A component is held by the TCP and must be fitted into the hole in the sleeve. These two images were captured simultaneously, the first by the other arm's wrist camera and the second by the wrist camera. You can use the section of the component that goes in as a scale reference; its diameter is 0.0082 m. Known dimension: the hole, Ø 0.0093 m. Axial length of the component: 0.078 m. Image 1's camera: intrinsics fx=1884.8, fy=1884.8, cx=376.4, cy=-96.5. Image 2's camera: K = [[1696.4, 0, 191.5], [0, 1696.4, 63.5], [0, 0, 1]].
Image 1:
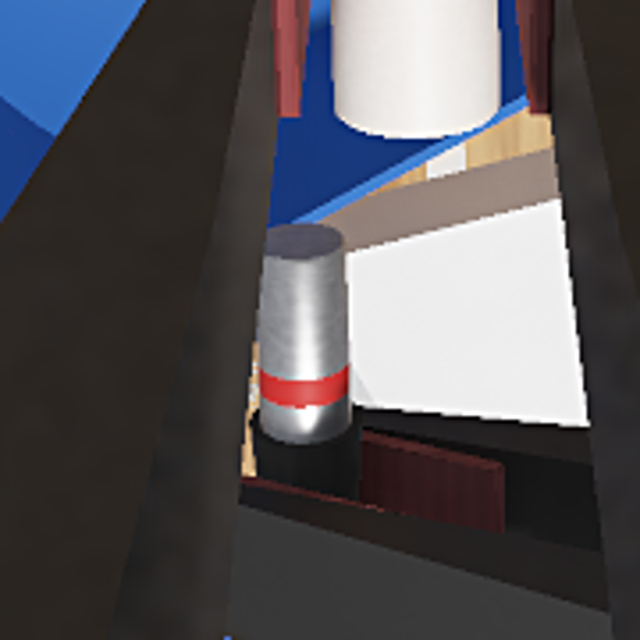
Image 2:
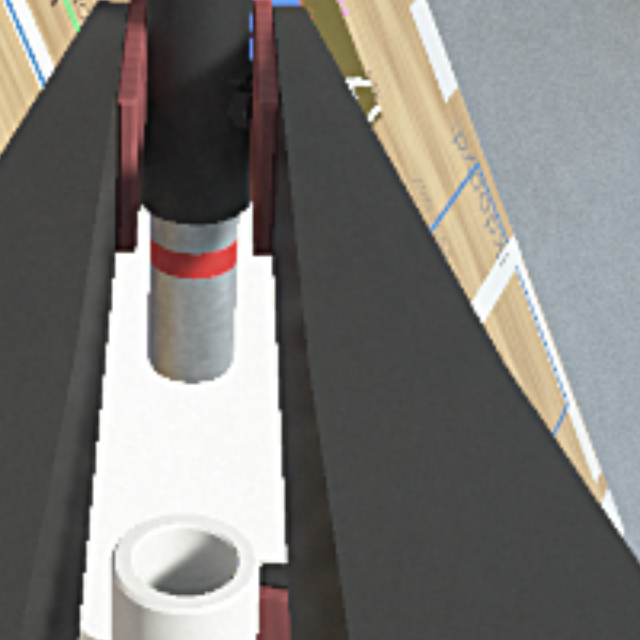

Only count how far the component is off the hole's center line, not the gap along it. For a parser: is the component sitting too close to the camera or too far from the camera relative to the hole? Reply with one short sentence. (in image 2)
It is too far from the camera.
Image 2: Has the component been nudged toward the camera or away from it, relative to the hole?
Away from it
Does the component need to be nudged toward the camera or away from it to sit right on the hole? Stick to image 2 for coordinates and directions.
Toward it
